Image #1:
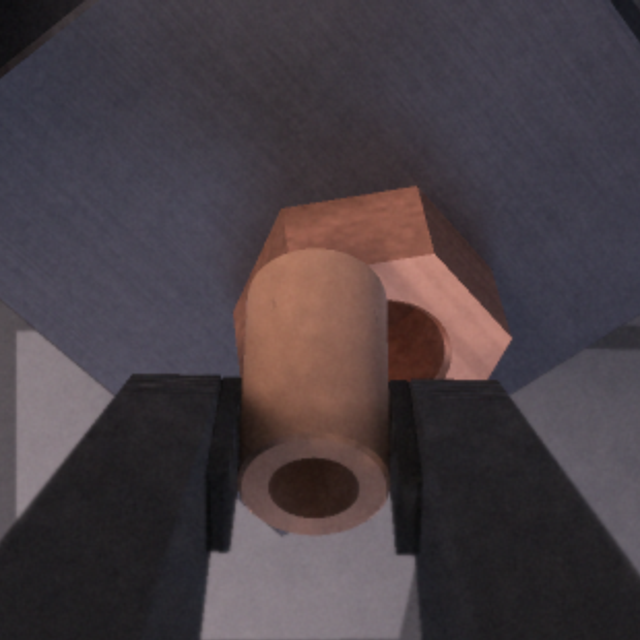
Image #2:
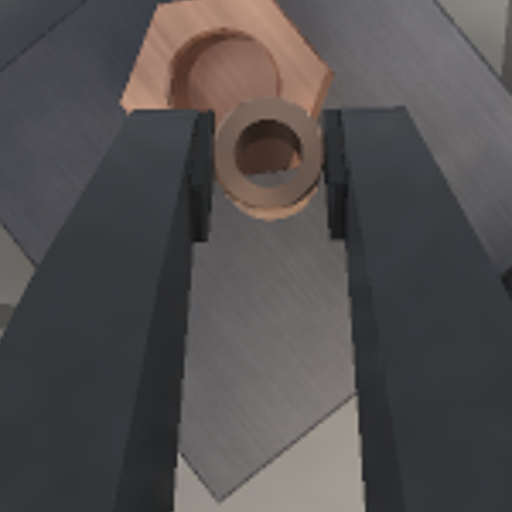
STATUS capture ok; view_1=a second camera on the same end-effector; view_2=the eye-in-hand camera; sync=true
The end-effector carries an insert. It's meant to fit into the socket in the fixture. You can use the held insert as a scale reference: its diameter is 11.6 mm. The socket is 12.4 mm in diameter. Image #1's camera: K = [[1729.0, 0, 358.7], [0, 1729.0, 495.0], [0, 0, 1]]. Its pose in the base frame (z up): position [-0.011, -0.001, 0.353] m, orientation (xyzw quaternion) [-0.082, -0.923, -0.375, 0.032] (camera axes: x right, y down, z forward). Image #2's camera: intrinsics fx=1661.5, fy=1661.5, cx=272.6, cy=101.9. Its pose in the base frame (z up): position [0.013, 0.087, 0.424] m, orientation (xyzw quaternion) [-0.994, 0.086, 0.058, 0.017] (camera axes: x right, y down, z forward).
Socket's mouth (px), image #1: (376,360)
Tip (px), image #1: (317,302)
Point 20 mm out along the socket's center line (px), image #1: (408,518)
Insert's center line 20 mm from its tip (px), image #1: (314,481)
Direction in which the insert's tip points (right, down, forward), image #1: [0.00, -0.75, 0.66]
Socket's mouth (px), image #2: (222,86)
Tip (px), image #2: (270,168)
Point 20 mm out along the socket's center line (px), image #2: (194,79)
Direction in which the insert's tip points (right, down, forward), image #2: [0.01, 0.11, 0.99]
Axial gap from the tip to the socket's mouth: 3 mm
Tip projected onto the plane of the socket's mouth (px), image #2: (273,167)
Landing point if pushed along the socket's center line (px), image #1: (313,277)
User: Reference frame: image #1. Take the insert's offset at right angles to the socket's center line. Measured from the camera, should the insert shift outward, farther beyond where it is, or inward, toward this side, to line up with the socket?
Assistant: Outward
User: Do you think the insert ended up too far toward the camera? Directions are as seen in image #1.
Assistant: Yes
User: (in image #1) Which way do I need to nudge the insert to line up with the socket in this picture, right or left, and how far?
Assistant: Right, 4 mm
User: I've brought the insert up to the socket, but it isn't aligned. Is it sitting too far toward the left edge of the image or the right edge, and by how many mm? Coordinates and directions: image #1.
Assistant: The left edge, 4 mm
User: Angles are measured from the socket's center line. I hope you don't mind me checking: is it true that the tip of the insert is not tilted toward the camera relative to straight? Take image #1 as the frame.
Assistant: No
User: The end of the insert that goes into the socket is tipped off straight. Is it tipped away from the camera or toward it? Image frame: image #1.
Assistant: toward
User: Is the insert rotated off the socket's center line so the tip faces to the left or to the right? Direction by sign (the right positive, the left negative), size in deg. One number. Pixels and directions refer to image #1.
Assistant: 7
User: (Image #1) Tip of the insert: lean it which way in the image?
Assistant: Left
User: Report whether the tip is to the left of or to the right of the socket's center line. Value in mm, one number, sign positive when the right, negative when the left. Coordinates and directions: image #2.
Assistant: 6
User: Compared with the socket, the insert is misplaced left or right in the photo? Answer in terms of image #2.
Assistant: Right
